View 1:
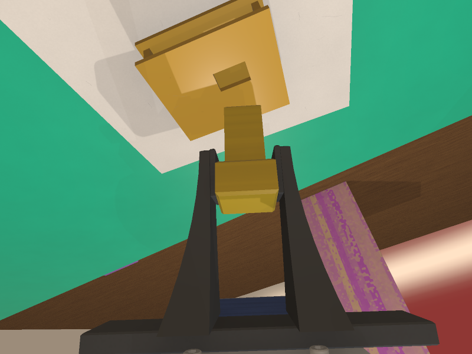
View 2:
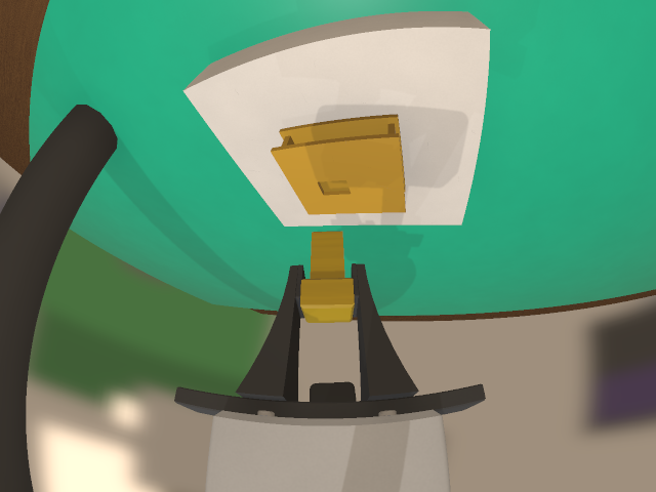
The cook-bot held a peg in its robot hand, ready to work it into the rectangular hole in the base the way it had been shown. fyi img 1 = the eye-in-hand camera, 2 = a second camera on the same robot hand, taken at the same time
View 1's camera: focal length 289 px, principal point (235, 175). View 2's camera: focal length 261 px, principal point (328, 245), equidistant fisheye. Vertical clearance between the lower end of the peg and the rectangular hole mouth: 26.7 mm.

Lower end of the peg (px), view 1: (242, 112)
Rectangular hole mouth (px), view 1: (232, 77)
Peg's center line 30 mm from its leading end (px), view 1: (246, 180)
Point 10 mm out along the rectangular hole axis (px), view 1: (236, 91)
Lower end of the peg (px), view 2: (327, 236)
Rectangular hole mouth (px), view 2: (334, 188)
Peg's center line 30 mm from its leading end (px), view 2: (328, 295)
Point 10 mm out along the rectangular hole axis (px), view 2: (331, 203)
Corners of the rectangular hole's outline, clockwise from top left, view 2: (317, 182), (346, 180), (351, 193), (323, 195)
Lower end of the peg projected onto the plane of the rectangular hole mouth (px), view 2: (335, 192)
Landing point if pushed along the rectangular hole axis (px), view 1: (230, 71)

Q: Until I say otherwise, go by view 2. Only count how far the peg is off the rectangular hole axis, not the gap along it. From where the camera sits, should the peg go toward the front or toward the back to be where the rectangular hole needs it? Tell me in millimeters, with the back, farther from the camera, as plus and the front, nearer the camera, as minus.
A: -3.3 mm

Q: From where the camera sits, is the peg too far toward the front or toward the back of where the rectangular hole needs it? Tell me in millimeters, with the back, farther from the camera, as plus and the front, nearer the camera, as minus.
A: +3.3 mm

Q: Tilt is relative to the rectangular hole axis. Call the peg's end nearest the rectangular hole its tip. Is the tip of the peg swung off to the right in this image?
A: No.

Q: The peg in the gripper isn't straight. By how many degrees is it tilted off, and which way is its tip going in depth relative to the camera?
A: 9°, tip away from the camera

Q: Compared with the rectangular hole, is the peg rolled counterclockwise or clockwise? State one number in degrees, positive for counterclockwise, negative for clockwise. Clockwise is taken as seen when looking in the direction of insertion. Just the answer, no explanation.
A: -14

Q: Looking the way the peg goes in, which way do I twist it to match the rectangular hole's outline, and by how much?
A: Counterclockwise, 14°

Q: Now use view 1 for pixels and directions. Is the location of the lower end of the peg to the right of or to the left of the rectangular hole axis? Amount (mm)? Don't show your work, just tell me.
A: Left, 0.1 mm
